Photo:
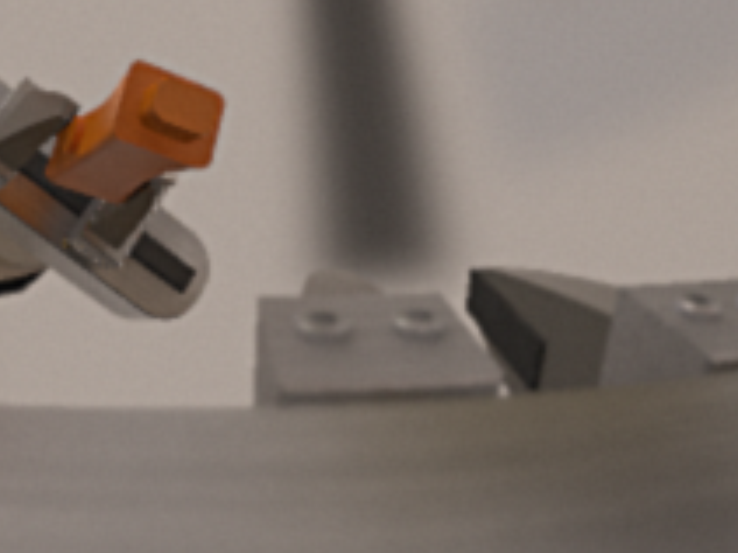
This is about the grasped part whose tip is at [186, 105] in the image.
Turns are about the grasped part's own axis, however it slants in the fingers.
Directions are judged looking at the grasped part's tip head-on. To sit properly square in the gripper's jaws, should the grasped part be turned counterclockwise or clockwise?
Clockwise
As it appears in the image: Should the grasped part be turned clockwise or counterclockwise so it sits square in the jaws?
Clockwise
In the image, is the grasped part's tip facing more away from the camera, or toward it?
Toward
